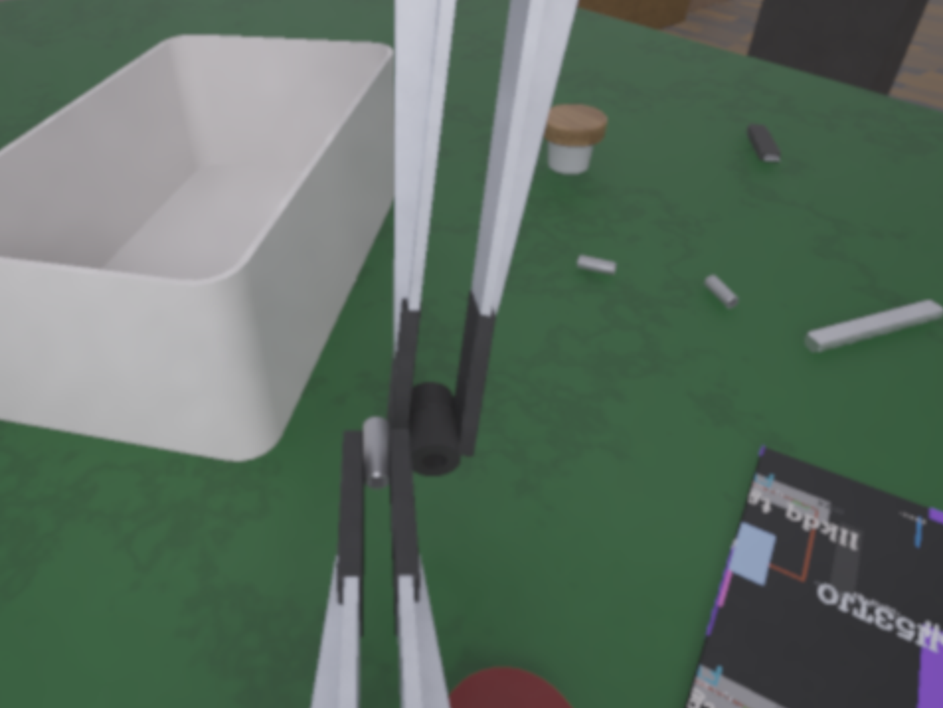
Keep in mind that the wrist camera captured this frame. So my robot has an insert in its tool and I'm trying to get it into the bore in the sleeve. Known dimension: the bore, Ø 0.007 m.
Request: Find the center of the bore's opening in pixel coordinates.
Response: (434, 461)
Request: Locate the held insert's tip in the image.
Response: (376, 425)
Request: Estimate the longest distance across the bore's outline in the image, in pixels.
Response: 26 px
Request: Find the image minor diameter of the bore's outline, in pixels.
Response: 15 px
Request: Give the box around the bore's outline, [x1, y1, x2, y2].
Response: [421, 453, 447, 468]
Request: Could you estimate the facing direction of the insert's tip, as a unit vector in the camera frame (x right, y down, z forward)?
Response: [-0.03, -0.67, 0.74]
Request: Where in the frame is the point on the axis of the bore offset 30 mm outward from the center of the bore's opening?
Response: (443, 565)
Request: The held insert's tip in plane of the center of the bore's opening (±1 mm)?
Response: Yes
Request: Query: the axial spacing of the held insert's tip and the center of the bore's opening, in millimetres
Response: 0 mm
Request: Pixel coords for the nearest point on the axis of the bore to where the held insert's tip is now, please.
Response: (434, 461)
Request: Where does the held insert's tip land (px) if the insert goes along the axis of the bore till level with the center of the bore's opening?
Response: (376, 424)
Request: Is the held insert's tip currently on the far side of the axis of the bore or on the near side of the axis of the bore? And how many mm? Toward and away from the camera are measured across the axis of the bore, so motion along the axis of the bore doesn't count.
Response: Near side, 17 mm
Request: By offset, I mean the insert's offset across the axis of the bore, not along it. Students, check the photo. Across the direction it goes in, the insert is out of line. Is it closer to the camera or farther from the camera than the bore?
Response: Closer
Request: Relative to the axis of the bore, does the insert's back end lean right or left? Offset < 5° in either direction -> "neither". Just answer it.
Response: neither
